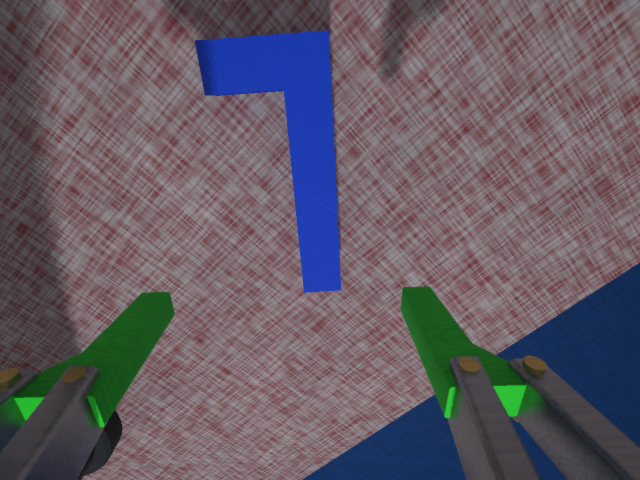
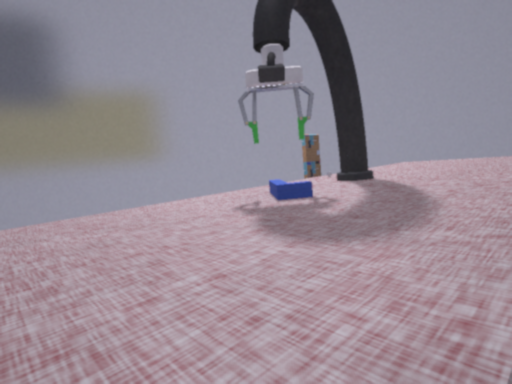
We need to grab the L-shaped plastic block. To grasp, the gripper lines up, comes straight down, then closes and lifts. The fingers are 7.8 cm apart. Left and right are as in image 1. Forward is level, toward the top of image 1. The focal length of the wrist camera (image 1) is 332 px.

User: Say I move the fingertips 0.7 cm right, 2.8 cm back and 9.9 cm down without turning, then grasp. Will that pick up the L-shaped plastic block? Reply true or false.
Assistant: true

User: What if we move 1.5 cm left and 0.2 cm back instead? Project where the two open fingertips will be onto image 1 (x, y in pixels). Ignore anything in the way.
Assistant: [128, 309] and [356, 304]

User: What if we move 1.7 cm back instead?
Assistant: [180, 342] and [396, 337]

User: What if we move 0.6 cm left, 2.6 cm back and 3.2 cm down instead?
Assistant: [197, 311] and [366, 307]

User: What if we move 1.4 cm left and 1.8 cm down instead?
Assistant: [153, 277] and [354, 273]
